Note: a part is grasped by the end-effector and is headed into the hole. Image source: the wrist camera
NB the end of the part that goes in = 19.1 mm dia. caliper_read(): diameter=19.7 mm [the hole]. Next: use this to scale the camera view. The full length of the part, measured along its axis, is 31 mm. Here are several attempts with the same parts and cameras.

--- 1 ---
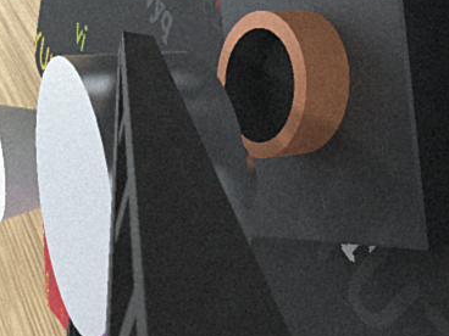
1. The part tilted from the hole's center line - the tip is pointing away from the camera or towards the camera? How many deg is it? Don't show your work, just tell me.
0.0 deg

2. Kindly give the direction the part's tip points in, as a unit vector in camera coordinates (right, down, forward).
[0.92, -0.12, 0.38]

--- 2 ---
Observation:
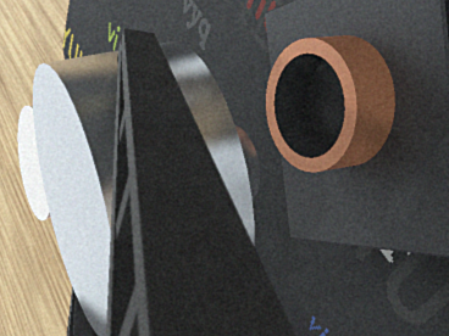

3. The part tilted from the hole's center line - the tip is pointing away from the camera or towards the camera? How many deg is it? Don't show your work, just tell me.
2.8 deg towards

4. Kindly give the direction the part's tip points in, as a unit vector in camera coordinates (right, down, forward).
[0.92, -0.23, 0.31]

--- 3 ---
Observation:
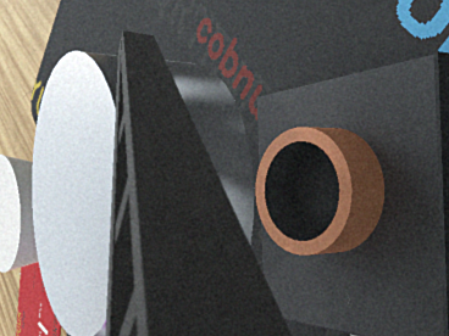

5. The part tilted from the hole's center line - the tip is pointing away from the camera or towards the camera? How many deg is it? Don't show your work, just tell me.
0.3 deg away

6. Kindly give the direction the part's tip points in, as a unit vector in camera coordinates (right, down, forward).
[0.88, -0.02, 0.47]

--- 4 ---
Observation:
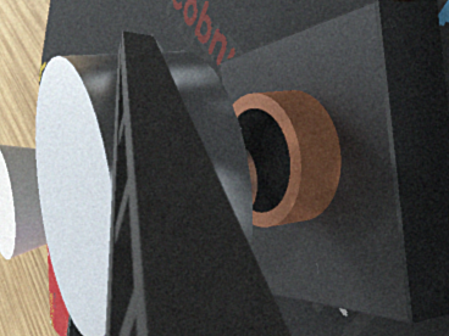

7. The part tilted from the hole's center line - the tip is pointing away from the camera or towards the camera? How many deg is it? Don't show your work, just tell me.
0.2 deg away

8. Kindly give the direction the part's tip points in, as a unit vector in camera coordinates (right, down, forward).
[0.91, -0.13, 0.38]
